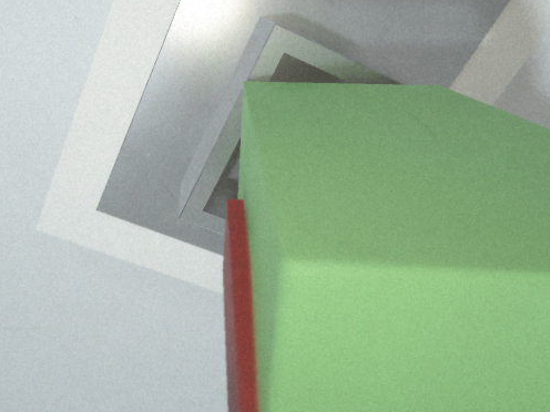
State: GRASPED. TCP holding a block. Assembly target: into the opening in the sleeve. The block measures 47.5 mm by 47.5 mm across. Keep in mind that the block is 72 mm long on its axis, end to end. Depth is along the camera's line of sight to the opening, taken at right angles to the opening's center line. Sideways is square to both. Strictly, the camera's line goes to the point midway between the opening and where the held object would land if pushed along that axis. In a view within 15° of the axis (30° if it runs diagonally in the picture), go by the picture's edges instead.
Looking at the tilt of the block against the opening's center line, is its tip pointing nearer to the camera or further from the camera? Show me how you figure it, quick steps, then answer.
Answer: If it were straight, the block would be seen about 32° from end-on
It's seen about 28° from end-on
Its rear end leans 32 - 28 = 4° nearer to the camera, so its tip points further from the camera
=> Further
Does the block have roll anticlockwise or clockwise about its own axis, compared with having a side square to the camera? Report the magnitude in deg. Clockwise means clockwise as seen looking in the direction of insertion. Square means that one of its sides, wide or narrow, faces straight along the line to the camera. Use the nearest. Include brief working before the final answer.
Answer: Across its tip, its midline runs from (241, 167) to (416, 173)
Square to the camera, that would run from (253, 209) to (410, 126)
So it's rolled about 34° clockwise
=> Clockwise, 34°
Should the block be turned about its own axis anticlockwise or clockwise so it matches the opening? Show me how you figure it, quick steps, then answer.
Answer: Across its tip, its midline runs from (241, 167) to (416, 173)
Matched to the opening, that would run from (250, 135) to (402, 203)
So it's rolled about 23° anticlockwise
=> Clockwise
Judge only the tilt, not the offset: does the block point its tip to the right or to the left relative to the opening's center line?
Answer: Right
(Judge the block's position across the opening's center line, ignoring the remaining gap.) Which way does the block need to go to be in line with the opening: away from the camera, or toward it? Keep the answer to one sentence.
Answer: It needs to go away from the camera.
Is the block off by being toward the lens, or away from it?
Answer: Toward the lens, 1.4 mm.
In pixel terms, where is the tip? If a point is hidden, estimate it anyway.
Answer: (327, 170)
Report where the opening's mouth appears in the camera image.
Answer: (319, 171)
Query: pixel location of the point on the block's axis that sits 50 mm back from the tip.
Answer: (411, 310)
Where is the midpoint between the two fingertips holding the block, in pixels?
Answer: (360, 236)
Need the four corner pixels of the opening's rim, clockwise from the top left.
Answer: (284, 52), (446, 128), (348, 265), (202, 210)
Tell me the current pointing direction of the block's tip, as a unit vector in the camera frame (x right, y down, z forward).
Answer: [0.06, -0.34, 0.94]
